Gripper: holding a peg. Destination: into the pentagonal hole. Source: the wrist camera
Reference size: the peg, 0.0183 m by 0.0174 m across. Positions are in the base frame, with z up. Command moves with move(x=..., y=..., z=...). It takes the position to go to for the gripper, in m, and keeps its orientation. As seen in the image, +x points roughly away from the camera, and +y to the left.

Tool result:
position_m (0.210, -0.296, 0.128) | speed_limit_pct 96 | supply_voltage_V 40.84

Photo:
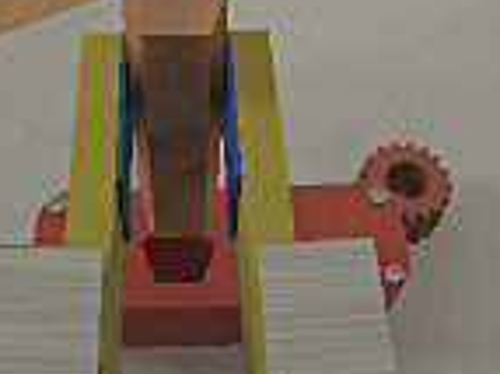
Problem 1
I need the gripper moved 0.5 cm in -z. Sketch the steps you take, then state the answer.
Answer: Now at (0.210, -0.296, 0.128)
Move by (0.000, 0.000, -0.005)
x: 0.210 + 0.000 = 0.210
y: -0.296 + 0.000 = -0.296
z: 0.128 - 0.005 = 0.123
Answer: move(x=0.210, y=-0.296, z=0.123)
